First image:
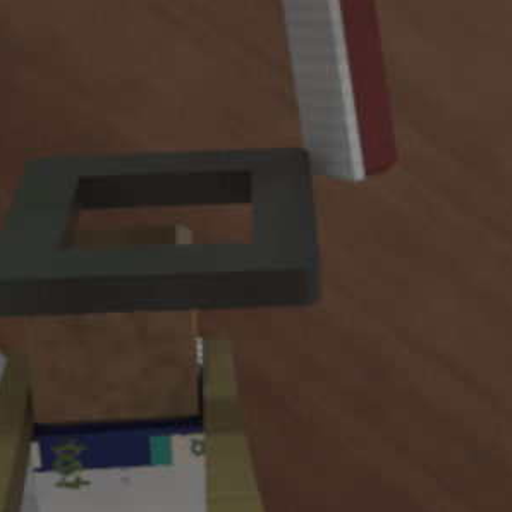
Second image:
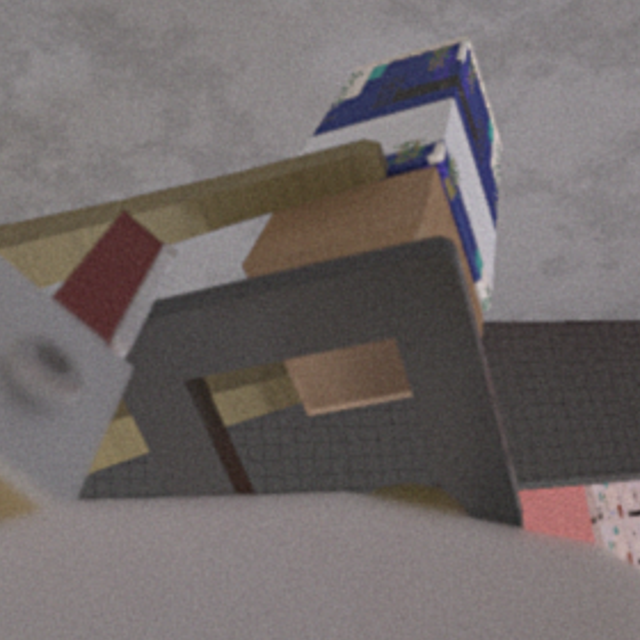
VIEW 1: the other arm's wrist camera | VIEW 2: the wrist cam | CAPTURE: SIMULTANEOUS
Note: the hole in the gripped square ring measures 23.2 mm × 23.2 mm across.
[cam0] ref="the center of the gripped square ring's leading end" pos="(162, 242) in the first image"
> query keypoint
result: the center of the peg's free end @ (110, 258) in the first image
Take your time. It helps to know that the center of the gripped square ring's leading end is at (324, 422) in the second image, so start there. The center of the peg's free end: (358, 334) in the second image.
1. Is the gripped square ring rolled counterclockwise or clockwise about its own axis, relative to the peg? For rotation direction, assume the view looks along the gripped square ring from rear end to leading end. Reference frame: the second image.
Clockwise

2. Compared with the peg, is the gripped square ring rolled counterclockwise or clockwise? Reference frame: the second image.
Clockwise

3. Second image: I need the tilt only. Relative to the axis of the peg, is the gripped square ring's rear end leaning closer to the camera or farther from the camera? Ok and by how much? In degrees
Closer, 2 degrees

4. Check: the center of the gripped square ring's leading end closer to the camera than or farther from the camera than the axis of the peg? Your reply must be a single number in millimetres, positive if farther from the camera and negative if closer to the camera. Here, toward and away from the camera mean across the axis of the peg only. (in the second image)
9.3

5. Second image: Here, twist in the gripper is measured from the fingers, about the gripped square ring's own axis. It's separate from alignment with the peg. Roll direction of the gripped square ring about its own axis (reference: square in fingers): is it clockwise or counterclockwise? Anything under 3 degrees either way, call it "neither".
Clockwise

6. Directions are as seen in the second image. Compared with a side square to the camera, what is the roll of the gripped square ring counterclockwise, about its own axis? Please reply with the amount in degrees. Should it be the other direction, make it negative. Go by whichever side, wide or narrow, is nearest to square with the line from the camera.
27

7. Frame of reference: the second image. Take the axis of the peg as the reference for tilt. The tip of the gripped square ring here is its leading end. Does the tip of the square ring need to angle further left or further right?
Further right
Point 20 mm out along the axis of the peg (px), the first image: (98, 120)
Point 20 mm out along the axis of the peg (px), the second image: (323, 446)
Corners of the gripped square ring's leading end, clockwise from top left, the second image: (106, 310), (453, 230), (526, 520), (229, 563)
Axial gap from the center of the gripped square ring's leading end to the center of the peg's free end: 5.2 mm
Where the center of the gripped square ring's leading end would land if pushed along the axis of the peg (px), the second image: (333, 395)
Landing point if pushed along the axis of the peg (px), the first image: (165, 277)

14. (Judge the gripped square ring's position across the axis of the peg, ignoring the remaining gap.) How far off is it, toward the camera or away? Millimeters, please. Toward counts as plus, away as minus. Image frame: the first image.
+6.2 mm
